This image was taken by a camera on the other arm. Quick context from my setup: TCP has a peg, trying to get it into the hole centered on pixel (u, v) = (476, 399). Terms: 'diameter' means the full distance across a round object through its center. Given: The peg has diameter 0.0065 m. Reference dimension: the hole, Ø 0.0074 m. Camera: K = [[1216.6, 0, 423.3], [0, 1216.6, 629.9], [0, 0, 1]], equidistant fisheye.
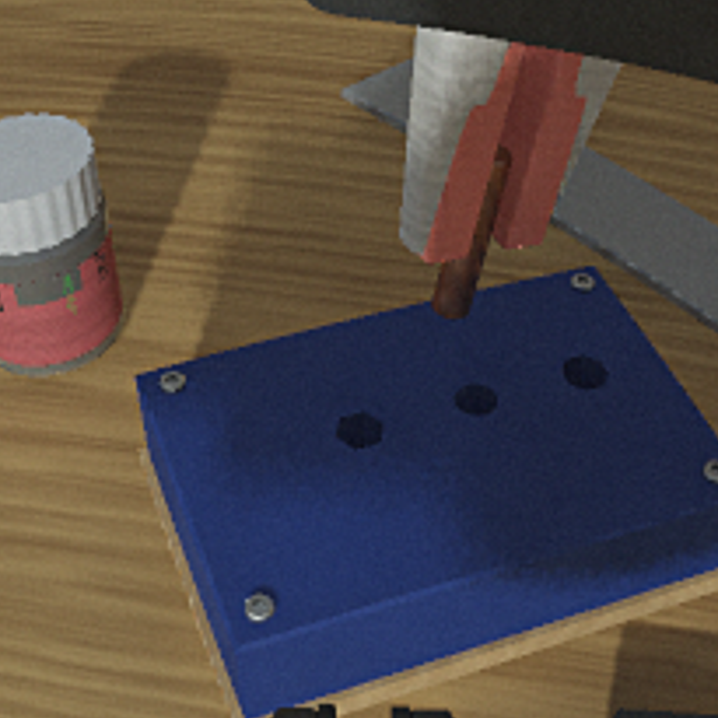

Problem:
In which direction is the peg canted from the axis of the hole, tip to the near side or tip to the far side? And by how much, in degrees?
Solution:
5.0 degrees to the near side

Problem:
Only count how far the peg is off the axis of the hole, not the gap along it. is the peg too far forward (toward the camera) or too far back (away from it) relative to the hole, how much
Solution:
too far back, 9 mm

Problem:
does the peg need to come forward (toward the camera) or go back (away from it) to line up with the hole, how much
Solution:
forward, 9 mm
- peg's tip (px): (450, 309)
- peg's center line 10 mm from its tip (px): (462, 261)
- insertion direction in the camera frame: [-0.06, 0.54, 0.84]
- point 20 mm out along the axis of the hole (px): (487, 311)
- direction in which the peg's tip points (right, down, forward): [-0.19, 0.59, 0.79]
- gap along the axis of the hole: 12 mm
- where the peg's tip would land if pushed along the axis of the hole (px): (445, 358)
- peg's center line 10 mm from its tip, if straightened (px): (454, 263)
